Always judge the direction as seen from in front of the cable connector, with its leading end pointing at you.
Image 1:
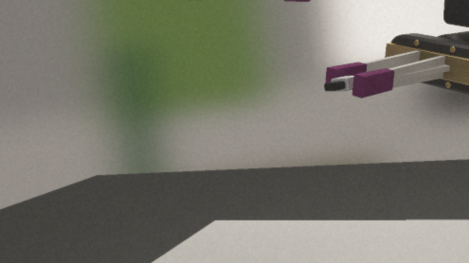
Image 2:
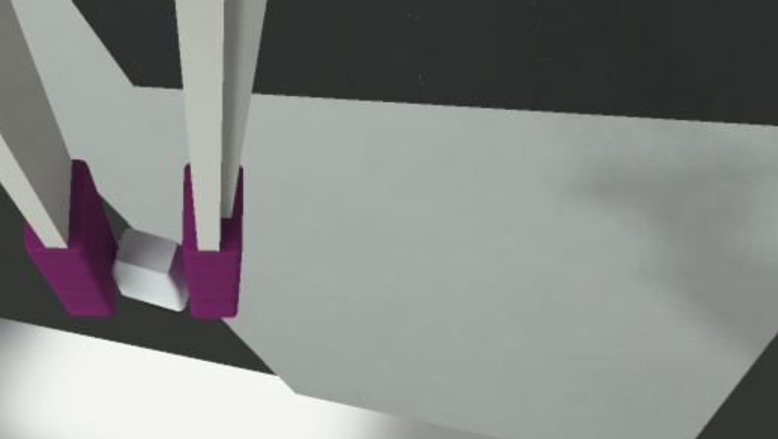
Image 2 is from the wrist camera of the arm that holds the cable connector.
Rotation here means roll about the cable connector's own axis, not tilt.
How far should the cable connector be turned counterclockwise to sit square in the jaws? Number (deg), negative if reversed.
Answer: -16

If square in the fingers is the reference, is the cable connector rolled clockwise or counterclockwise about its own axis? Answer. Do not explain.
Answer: Counterclockwise
